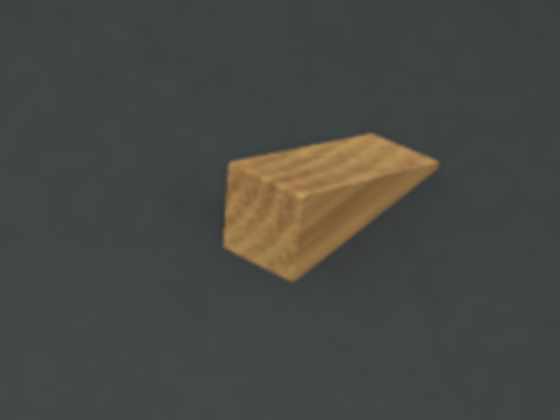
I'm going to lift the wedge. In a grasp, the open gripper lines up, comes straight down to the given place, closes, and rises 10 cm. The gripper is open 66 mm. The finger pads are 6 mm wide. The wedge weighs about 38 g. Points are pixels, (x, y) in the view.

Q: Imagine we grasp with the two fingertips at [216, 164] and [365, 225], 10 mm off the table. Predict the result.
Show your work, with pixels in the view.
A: Way in: clear.
The fingers overlap it by 17 mm from their tips.
Width at the pads: 32 mm
Once gripped, the pads press on it head-on.
Weight: about 38 g
Center of mass: [317, 194], 3 mm horizontally from the middle of where it's gripped
The pads can hold that.
Answer: It's held firmly, and lifts cleanly.
